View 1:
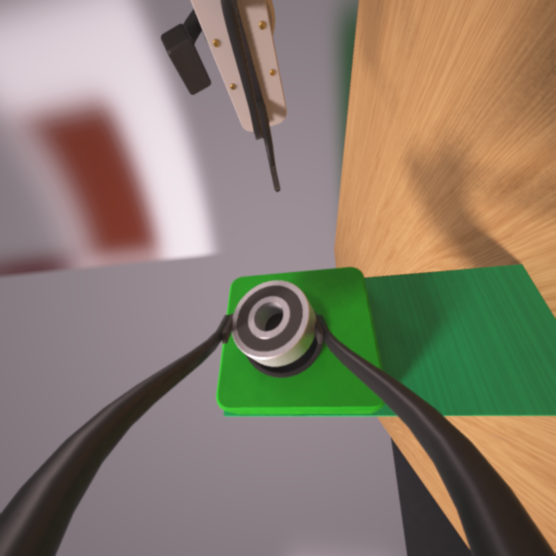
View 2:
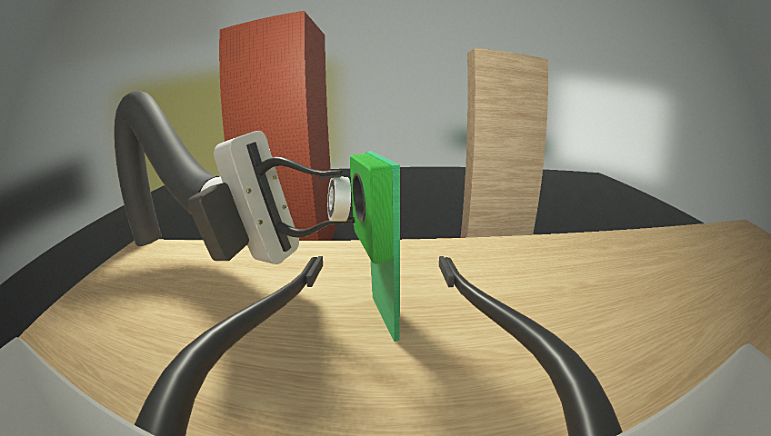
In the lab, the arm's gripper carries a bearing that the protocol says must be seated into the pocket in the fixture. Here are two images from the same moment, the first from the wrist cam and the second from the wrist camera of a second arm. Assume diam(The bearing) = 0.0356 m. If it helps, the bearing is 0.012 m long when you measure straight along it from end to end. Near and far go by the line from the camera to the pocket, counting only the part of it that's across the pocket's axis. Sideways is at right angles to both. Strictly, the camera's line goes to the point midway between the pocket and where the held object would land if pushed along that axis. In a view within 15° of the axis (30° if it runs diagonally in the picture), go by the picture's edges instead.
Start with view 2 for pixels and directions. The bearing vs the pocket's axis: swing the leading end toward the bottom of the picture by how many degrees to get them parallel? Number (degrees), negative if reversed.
-10

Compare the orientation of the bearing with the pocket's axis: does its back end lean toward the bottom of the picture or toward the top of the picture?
up

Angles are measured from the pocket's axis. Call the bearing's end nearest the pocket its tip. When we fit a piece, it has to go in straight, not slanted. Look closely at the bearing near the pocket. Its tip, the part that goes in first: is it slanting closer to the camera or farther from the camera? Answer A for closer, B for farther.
B

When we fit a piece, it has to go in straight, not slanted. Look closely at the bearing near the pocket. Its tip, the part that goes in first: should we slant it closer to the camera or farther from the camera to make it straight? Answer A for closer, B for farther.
A
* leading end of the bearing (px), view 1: (278, 326)
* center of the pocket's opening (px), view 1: (282, 334)
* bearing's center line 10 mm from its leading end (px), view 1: (270, 318)
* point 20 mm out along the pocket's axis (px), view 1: (274, 317)
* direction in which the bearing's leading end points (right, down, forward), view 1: [0.35, 0.52, 0.78]
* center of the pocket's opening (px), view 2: (357, 197)
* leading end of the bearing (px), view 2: (345, 199)
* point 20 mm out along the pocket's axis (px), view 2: (333, 200)
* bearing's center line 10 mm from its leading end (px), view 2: (333, 198)
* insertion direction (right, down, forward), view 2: [0.95, -0.13, 0.28]
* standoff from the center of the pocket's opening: 10.0 mm
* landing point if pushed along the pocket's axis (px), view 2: (357, 197)
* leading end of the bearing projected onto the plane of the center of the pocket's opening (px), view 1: (282, 334)
